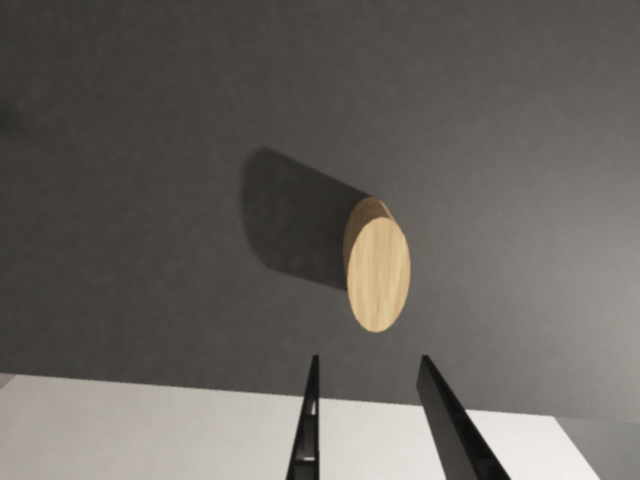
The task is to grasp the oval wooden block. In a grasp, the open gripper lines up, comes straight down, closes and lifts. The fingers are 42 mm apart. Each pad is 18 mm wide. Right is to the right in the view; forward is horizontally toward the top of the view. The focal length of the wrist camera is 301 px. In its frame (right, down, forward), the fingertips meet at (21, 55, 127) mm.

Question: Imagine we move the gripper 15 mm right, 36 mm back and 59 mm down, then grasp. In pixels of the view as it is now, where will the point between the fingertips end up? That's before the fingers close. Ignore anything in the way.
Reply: (374, 337)

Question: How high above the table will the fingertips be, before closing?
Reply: 48 mm

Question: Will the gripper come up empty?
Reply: Yes
